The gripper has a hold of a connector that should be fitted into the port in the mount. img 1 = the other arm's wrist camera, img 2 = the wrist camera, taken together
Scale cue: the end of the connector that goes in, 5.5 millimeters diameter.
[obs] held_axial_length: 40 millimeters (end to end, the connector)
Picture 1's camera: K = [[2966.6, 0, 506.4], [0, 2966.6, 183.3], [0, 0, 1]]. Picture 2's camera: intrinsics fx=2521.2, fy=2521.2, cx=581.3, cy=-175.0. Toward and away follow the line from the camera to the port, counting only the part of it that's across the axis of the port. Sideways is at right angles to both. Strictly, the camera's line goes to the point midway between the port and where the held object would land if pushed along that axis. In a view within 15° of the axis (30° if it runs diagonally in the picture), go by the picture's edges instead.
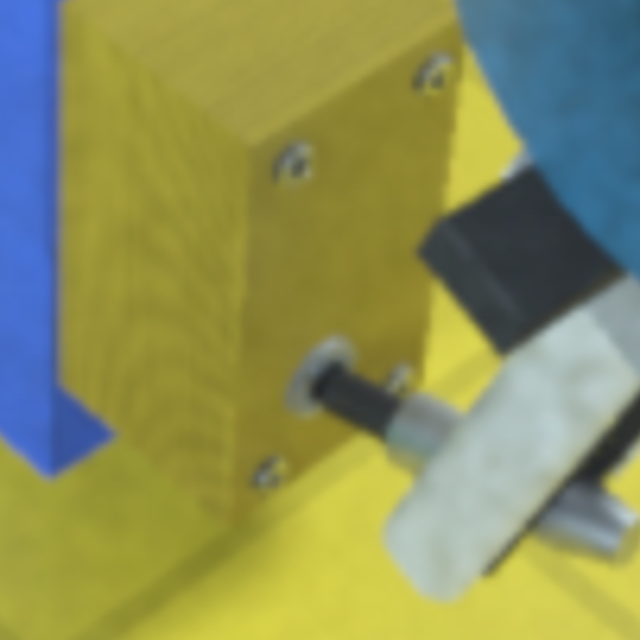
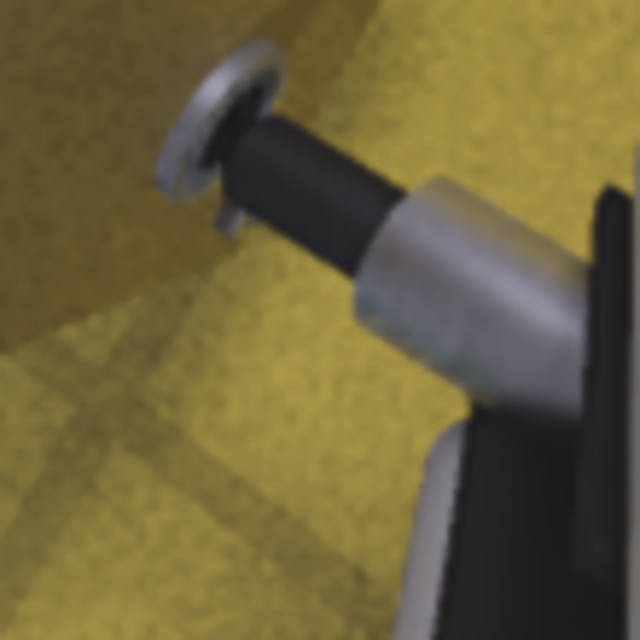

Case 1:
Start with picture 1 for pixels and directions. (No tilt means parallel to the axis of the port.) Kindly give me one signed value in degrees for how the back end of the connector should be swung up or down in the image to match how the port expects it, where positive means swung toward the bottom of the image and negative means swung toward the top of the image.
+10°
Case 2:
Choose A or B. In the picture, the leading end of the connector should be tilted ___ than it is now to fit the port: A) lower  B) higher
B
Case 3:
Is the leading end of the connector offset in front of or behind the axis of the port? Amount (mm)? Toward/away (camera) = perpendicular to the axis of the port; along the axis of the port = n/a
0.6 mm in front
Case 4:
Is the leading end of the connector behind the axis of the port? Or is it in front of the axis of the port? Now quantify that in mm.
0.6 mm in front
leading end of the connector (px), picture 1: [331, 388]
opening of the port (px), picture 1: [325, 381]
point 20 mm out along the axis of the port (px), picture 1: [454, 484]
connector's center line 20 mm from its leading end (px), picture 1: [475, 462]
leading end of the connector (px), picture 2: [244, 151]
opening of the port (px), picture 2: [232, 128]
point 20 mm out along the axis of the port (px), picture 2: [531, 341]
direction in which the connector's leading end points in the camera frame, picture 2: [-0.81, -0.42, 0.40]
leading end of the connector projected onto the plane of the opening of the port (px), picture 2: [224, 137]
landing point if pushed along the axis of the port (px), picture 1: [322, 381]
